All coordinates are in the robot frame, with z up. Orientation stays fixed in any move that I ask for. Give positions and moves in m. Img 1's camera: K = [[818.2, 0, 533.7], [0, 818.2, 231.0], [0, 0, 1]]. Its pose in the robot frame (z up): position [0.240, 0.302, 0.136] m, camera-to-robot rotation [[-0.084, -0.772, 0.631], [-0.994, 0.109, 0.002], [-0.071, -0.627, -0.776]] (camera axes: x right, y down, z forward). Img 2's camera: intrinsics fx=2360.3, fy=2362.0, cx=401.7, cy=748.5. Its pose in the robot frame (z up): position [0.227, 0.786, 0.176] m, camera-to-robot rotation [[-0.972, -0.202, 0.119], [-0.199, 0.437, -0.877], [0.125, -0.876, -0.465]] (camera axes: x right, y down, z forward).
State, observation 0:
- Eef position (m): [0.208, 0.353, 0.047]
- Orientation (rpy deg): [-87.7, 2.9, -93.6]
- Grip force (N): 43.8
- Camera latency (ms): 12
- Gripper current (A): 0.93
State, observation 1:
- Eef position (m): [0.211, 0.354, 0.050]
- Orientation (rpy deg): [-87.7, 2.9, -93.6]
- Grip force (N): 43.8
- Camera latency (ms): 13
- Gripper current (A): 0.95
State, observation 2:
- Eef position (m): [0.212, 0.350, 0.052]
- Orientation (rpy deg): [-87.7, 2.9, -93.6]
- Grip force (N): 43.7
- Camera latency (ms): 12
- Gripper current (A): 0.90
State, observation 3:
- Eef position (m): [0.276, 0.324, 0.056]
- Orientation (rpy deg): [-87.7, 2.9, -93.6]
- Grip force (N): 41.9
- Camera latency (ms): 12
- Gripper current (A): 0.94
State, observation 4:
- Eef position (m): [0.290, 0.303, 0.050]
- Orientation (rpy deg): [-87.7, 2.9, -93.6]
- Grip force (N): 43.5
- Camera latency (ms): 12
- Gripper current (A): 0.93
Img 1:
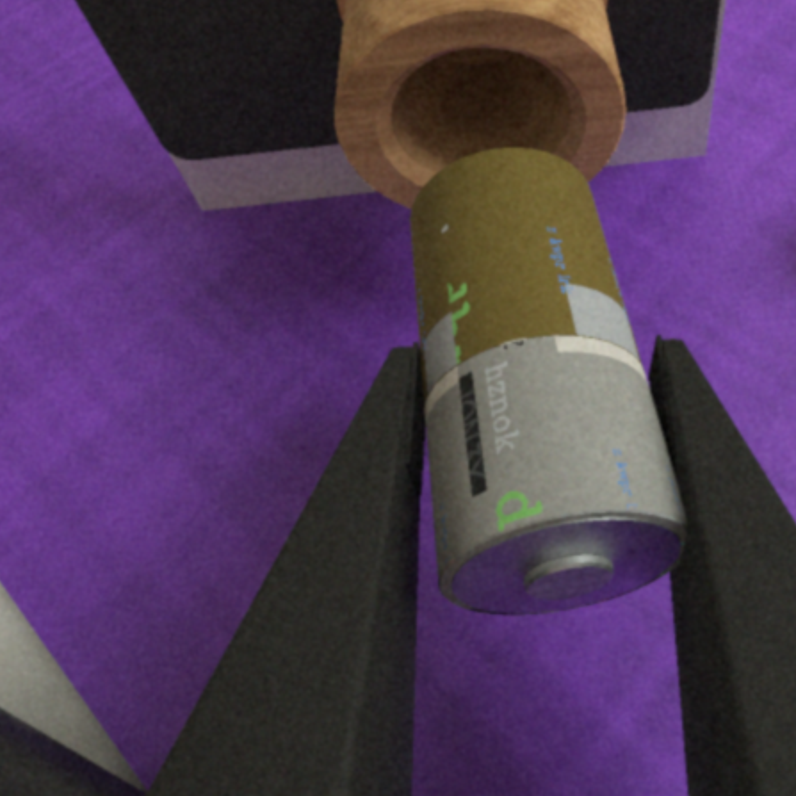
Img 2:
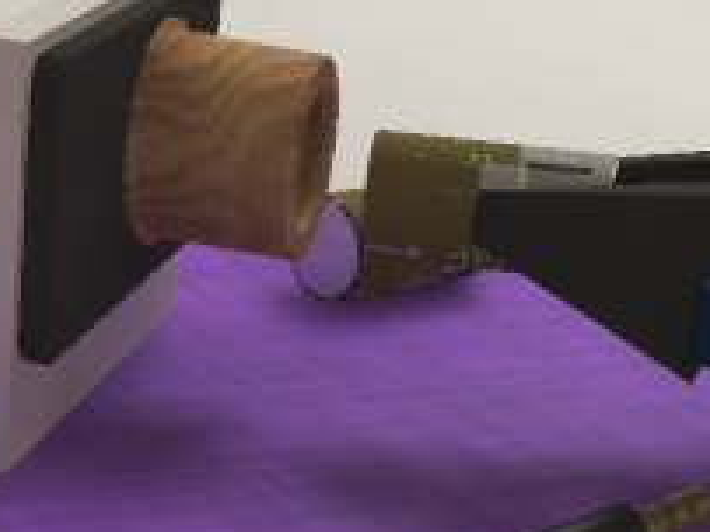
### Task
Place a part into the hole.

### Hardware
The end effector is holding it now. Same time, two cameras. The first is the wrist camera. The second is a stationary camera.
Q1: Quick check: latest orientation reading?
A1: [-87.7, 2.9, -93.6]
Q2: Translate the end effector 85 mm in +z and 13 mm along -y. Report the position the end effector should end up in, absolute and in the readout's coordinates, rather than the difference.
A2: [0.290, 0.290, 0.135]
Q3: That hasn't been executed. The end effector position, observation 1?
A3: [0.211, 0.354, 0.050]
